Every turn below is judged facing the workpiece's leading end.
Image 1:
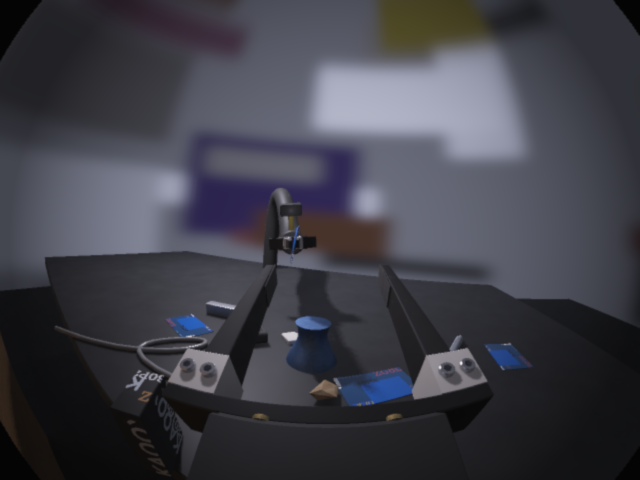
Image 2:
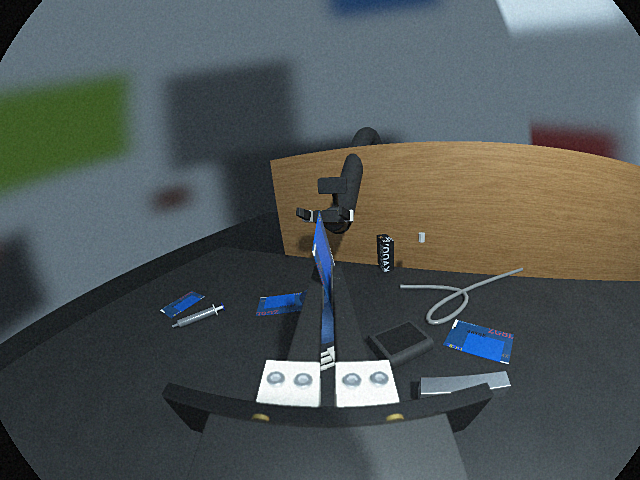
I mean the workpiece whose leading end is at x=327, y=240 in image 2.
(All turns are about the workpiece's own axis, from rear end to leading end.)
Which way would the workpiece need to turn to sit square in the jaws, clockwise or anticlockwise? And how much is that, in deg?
15 deg anticlockwise

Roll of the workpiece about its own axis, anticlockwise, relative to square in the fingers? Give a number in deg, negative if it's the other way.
-15
